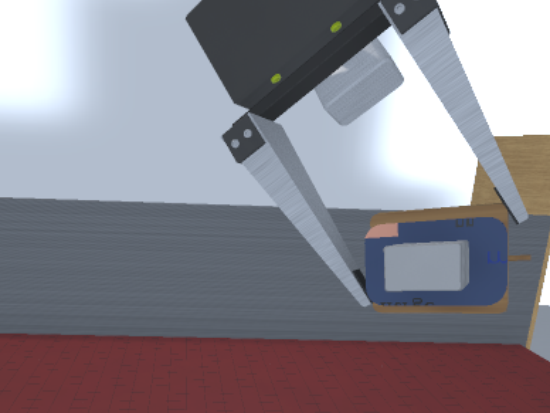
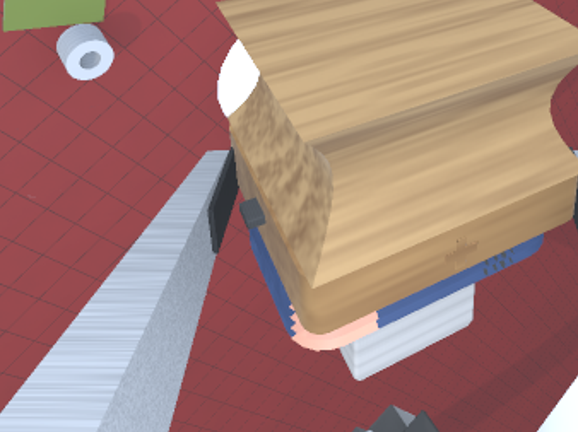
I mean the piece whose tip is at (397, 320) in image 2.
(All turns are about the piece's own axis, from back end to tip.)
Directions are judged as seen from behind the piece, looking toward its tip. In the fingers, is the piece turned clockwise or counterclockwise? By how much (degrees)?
Counterclockwise, 28.6 deg
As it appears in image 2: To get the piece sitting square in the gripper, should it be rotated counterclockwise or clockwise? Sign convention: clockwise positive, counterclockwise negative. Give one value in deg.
+28.6
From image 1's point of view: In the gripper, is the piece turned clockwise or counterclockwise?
Clockwise
